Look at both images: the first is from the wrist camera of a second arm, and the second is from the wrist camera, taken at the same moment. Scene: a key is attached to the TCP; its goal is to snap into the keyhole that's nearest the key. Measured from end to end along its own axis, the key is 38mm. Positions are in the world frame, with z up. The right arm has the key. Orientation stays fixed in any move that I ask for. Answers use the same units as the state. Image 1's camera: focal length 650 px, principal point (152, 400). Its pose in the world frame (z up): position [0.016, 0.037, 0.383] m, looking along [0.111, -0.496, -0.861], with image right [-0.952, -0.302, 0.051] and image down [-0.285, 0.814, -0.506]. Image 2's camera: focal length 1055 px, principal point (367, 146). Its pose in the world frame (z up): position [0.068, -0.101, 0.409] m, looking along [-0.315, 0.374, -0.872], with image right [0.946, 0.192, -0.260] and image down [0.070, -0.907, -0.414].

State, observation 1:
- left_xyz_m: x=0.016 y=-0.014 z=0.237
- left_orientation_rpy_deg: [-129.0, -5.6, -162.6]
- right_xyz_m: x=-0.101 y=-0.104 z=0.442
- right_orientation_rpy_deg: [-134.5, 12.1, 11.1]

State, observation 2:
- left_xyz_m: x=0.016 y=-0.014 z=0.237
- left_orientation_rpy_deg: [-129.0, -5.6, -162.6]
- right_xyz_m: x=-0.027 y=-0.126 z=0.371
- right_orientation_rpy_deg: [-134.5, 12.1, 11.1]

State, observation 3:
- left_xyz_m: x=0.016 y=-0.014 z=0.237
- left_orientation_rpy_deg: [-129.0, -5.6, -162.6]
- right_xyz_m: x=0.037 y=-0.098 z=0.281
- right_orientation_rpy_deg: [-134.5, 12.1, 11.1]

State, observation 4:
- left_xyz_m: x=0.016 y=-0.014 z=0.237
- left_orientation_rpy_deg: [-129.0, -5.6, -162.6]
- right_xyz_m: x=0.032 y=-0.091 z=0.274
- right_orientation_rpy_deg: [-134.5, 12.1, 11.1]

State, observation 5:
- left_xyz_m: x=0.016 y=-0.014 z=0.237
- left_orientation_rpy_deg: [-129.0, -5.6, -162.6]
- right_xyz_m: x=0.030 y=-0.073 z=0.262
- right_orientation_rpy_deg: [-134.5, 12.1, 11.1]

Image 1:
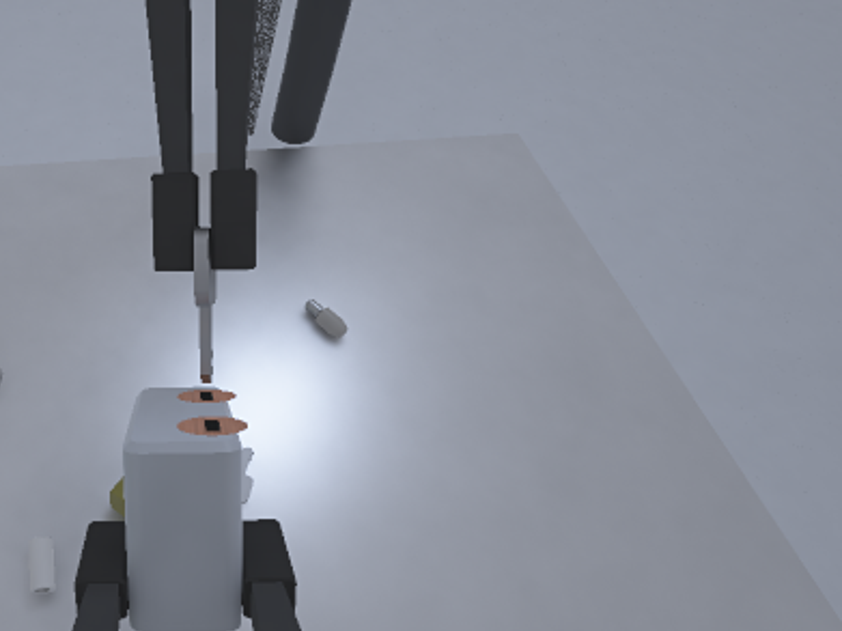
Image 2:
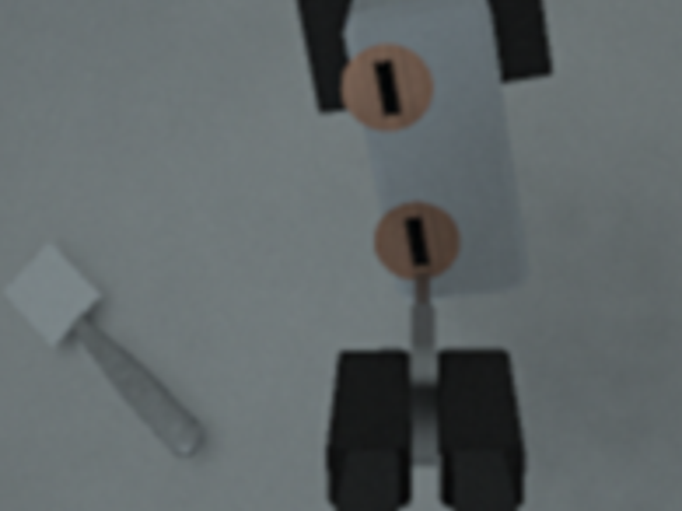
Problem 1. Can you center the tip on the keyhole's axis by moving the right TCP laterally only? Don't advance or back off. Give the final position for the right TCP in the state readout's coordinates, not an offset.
x=0.029 y=-0.068 z=0.268

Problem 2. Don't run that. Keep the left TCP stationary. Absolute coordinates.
x=0.016 y=-0.014 z=0.237
